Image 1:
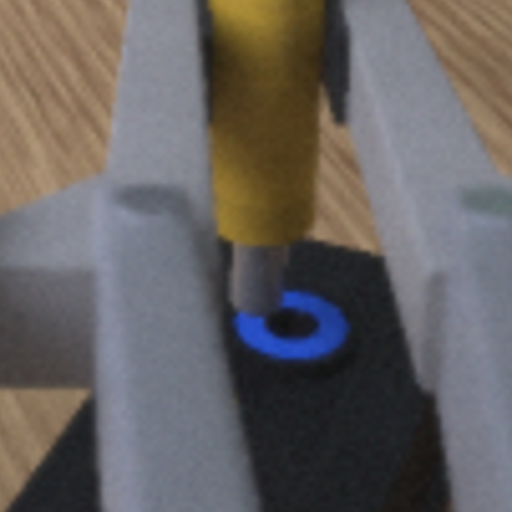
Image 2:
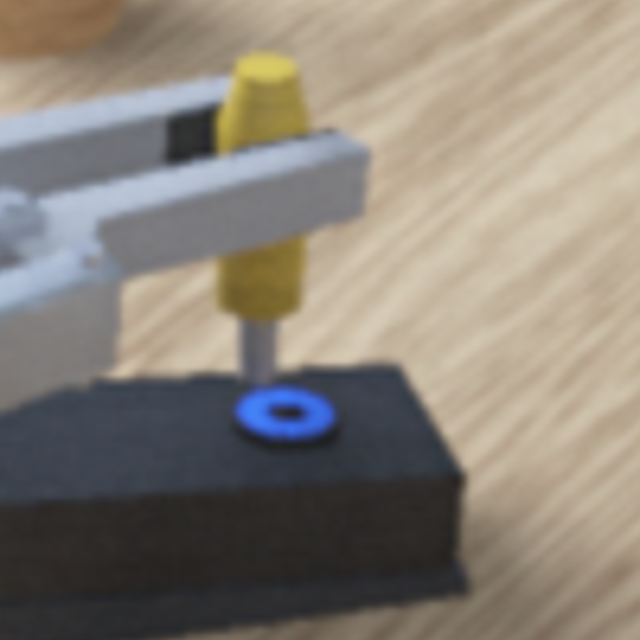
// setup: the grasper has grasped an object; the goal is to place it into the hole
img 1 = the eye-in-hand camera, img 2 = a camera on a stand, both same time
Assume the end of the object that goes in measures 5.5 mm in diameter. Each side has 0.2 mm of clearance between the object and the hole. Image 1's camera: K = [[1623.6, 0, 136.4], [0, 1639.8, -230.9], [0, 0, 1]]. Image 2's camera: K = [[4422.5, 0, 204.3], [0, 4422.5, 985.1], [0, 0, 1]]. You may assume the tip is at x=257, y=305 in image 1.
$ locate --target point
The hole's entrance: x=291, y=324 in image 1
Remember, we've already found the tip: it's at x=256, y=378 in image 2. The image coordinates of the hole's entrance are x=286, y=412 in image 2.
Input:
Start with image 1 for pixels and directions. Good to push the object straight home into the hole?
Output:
Not yet. Swing the object's rear end 2° away from the camera, pivoting on its tip. Shift the object 3.7 mm right and 2.4 mm away from the camera. Then guide it straight in.
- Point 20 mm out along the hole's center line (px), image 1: x=297, y=154
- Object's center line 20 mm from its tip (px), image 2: x=261, y=236
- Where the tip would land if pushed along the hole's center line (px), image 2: x=254, y=404
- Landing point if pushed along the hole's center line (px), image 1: x=256, y=336
